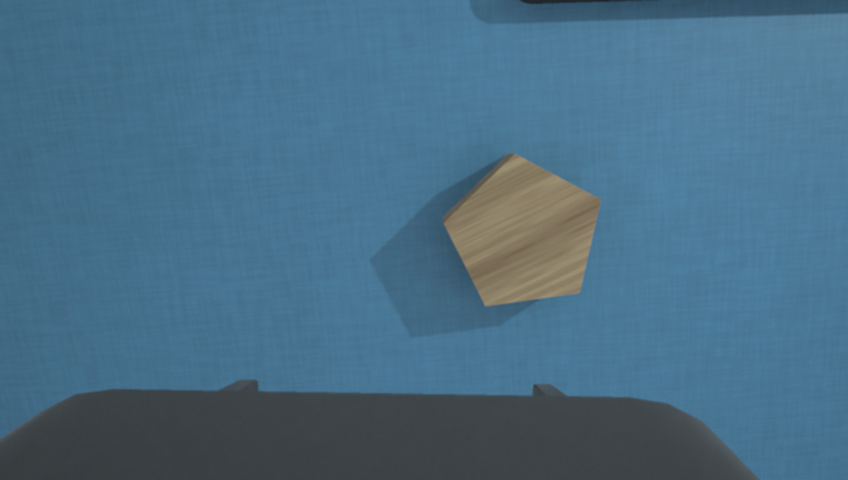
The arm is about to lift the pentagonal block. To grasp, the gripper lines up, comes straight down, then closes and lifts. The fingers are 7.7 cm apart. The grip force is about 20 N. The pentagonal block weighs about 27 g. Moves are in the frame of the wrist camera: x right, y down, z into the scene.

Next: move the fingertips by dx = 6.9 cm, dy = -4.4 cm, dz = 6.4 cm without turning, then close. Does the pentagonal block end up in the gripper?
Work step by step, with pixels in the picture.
Open fingertips: (478, 233) and (666, 235)
Their height above the table: 1.1 cm
Way in: a finger hits the pentagonal block at (471, 231).
Answer: No.

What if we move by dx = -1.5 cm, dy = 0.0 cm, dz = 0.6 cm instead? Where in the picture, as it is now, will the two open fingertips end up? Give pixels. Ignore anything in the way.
(215, 380) and (478, 385)

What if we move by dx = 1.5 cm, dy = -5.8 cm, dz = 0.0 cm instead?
(312, 179) and (587, 181)
